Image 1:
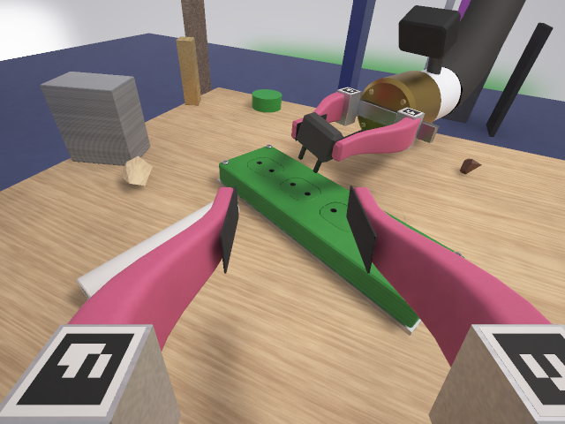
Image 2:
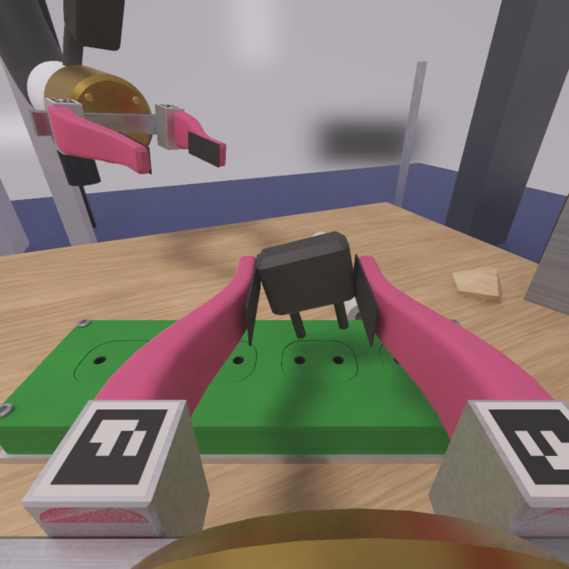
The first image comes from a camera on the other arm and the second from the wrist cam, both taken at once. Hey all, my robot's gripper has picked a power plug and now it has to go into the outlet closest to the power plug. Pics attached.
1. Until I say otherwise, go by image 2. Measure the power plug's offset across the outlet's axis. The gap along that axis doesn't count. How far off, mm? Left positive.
-0.9 mm
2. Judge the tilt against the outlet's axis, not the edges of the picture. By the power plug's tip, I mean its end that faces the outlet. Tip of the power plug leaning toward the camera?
No
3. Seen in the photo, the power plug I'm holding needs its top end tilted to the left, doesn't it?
No
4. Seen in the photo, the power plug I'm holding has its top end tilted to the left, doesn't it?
Yes
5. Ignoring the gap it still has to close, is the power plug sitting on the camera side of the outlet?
Yes
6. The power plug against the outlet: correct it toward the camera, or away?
away
